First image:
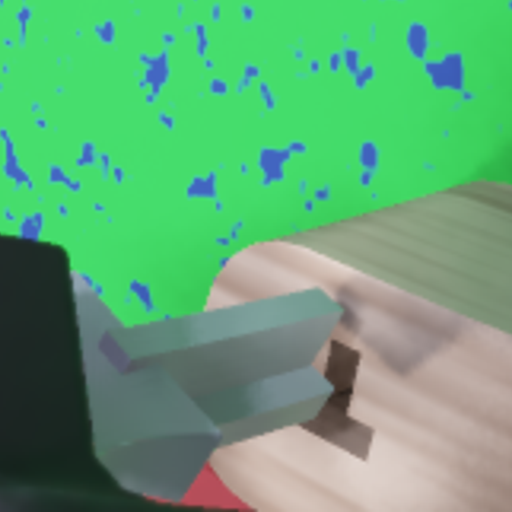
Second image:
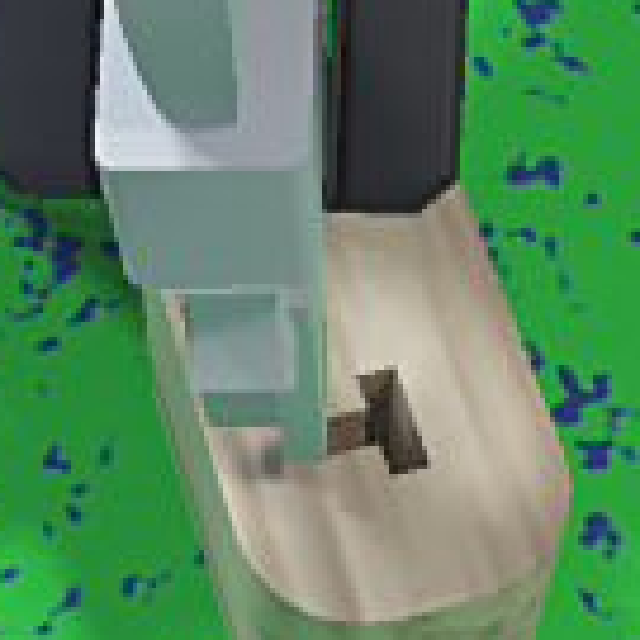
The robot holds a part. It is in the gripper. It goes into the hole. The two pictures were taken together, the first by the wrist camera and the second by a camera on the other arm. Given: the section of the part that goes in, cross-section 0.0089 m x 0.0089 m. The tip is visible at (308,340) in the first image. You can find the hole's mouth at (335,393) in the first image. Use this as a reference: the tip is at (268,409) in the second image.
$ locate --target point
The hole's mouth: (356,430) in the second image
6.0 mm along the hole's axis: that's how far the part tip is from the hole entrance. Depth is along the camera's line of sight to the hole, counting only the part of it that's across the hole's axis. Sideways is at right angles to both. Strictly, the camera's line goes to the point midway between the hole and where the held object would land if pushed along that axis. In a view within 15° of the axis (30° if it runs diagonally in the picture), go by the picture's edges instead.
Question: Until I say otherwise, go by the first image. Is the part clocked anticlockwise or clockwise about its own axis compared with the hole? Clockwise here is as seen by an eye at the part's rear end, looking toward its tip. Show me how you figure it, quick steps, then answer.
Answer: Across its tip, its midline runs from (274,307) to (343,374)
Matched to the hole, that would run from (268,320) to (349,360)
So it's rolled about 18° clockwise
Final answer: clockwise

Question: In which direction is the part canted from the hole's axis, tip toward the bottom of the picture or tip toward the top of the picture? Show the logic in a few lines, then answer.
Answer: Tip at (308,340)
20 mm back along its center line: (119,385)
If it were straight, that would be at (115,403)
The difference has a component of 15.0 px toward the top of the picture
At about 14.14 px/mm, that's 15.0 / 14.14 = 1.1 mm
Its rear end leans asin(1.1 / 20) = 3° that way, so its tip points toward the bottom of the picture
Final answer: down

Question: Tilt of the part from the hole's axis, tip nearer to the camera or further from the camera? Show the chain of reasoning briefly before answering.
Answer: If it were straight, the part would be seen about 43° from end-on
It's seen about 40° from end-on
Its rear end leans 43 - 40 = 3° nearer to the camera, so its tip points further from the camera
Final answer: further

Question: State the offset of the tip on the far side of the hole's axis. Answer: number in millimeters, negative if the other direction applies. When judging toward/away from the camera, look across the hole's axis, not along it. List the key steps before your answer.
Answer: The first image: tip at (308,340), hole at (335,393)
The second image: tip at (268,409), hole at (356,430)
Let g be the gap along the axis, d the offset away from the first image's camera, and s the offset downward in the first image
s ≈ -5.0 mm
In the first image it looks 0.5 mm out along the axis: 0.68 g + 0.73 d + 0.02 s = 0.5
In the second image it looks 1.0 mm out along the axis: 0.47 g - 0.44 d + 0.77 s = 1.0
Solving: g = 5.9 mm, d = -4.7 mm
Final answer: -4.7
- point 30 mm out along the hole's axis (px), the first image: (51,496)
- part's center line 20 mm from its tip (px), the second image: (245,268)
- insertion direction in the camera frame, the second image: [-0.03, 0.38, 0.92]
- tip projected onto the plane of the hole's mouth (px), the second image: (268,447)
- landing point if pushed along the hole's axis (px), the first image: (356,322)
